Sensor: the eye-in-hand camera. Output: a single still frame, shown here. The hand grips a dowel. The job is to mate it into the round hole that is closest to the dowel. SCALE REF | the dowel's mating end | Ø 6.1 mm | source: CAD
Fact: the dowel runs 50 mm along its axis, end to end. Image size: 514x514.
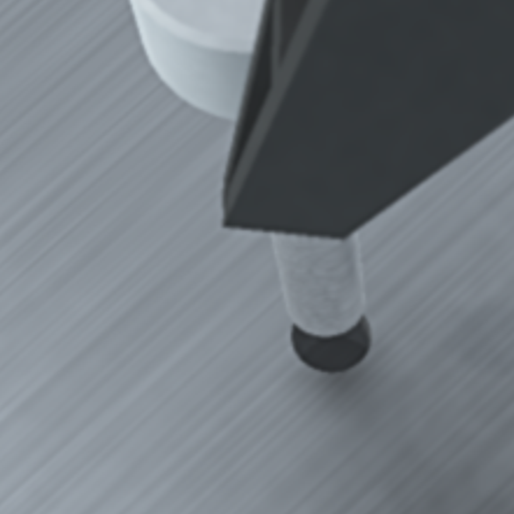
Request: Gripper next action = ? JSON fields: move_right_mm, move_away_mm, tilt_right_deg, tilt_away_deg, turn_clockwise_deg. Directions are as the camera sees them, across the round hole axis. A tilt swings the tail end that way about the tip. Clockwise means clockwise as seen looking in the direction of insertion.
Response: {"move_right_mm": 0.0, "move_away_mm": 0.1, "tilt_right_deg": 0, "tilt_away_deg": 0, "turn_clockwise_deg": 0}
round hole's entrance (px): (331, 336)
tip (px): (325, 302)
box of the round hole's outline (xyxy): [291, 300, 371, 372]
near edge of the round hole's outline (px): (337, 372)
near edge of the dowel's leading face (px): (331, 337)
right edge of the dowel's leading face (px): (364, 296)
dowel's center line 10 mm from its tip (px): (316, 247)
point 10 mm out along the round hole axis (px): (322, 286)
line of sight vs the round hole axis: 23°
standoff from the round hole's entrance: 7 mm
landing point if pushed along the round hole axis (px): (331, 337)
